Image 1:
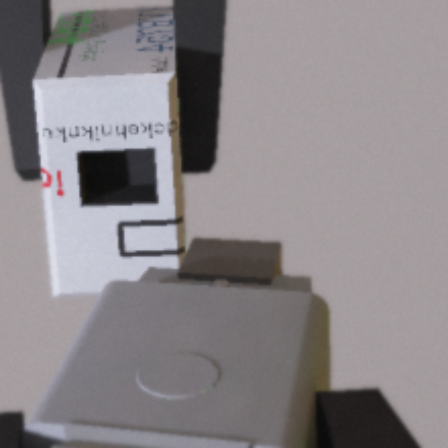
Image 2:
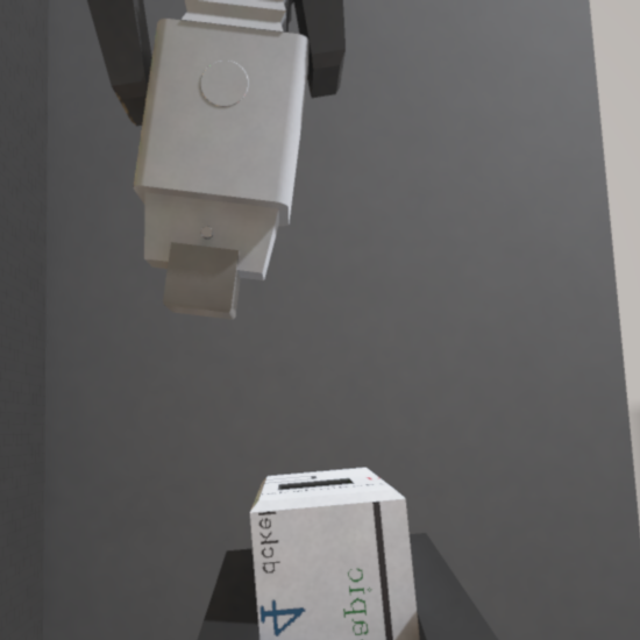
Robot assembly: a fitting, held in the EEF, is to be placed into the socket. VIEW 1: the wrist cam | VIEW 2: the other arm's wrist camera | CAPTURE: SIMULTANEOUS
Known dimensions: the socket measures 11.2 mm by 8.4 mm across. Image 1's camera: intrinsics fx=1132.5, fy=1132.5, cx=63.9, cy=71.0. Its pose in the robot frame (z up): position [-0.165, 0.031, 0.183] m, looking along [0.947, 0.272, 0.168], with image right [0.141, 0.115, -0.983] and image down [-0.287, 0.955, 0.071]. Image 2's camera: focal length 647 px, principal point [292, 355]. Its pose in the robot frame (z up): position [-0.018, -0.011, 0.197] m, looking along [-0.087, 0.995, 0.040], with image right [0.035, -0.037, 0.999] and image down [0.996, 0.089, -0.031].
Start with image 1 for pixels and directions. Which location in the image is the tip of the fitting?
[238, 267]
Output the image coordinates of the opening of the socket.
[117, 177]
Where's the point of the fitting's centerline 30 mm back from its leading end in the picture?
[193, 400]
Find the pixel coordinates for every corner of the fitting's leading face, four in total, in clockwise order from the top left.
[196, 237], [280, 241], [281, 298], [199, 293]
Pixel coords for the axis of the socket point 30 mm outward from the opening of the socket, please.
[107, 266]
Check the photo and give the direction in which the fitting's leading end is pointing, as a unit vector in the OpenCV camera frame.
[0.29, -0.29, 0.91]
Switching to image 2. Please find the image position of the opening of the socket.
[315, 483]
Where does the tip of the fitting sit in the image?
[200, 312]
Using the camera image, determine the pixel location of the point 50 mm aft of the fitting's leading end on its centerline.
[238, 27]
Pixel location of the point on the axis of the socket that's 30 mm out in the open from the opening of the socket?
[298, 299]
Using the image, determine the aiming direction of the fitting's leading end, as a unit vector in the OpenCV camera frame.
[-0.12, 0.99, -0.09]
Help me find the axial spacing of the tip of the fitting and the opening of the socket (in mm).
29.4 mm
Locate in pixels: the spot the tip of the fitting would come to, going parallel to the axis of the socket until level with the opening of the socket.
[213, 492]
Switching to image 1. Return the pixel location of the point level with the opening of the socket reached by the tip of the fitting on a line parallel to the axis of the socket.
[227, 179]
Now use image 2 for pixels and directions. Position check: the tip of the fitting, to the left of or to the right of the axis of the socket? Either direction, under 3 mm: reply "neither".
Left
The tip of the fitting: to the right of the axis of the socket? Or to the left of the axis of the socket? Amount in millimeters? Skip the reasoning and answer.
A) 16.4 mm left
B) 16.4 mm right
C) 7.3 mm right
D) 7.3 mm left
A
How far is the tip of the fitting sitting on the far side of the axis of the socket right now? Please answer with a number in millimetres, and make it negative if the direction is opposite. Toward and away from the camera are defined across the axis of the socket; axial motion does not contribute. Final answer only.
1.9
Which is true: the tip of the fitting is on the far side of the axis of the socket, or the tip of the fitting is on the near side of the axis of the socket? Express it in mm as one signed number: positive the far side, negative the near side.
1.9
